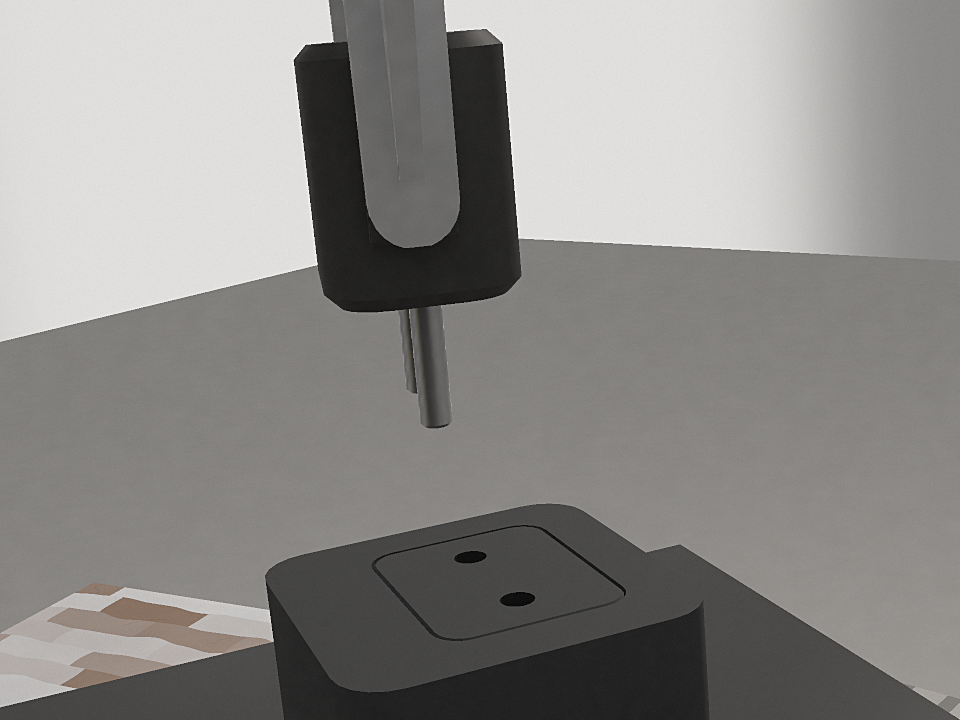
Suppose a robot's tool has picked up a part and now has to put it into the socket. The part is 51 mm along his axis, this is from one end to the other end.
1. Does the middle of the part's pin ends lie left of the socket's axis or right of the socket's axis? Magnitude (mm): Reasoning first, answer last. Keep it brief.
Tip at [428, 407], socket at [492, 577]
Gap along the axis ≈ 29.0 mm
Pushed straight in, it lands at [448, 597]
Its miss has a component of 46.6 px left
Scale that way ≈ 6.74 px/mm
Offset = 46.6 / 6.74 = 6.9 mm
Answer: 6.9 mm left

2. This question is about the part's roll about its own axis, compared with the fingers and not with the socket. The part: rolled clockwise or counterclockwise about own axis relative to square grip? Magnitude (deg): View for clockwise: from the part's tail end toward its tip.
1 deg counterclockwise

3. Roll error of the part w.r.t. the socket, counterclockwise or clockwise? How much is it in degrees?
13 deg clockwise

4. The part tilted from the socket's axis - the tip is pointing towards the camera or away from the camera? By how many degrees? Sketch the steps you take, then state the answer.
Tip at [428, 407]
20 mm back along its center line: [414, 267]
If it were straight, that would be at [414, 267]
The difference has a component of 0.0 px towards the camera
At about 1.21 px/mm, that's 0.0 / 1.21 = 0.0 mm
Its tail end leans asin(0.0 / 20) = 0° that way
Answer: 0 deg

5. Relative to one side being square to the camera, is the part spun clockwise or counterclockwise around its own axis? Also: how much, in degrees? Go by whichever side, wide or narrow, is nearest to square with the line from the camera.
5 deg counterclockwise

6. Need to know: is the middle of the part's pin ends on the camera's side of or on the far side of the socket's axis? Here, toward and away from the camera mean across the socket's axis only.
Camera's side

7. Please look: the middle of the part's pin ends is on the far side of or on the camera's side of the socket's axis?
Camera's side

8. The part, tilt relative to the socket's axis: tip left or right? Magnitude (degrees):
0 deg

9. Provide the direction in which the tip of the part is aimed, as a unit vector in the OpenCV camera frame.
[0.09, 0.97, 0.24]
